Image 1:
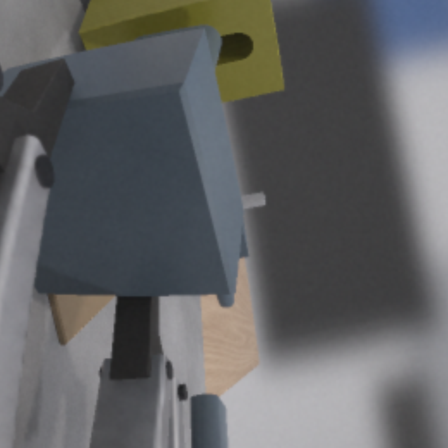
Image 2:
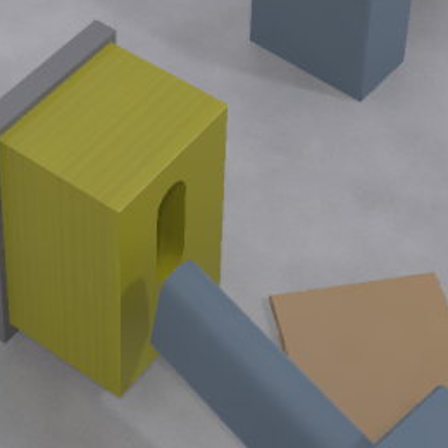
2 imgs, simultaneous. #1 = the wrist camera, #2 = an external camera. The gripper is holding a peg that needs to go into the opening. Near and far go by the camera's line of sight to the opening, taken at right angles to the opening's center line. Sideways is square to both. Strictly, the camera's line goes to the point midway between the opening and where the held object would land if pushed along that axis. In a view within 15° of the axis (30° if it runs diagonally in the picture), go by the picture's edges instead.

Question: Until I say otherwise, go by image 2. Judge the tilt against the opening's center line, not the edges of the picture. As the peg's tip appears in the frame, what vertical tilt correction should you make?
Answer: Tip tilted down

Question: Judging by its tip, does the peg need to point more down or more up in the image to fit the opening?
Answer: down

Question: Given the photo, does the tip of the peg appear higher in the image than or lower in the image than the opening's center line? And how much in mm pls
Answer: lower, 16.7 mm
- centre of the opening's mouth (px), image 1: (210, 52)
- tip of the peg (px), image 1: (174, 46)
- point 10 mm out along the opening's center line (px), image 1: (212, 64)
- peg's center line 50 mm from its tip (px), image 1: (146, 104)
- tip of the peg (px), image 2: (172, 303)
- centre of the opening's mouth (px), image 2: (171, 231)
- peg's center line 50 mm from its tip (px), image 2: (299, 436)
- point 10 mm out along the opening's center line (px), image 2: (199, 248)
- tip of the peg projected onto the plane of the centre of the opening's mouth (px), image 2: (145, 286)
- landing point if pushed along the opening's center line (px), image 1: (174, 35)
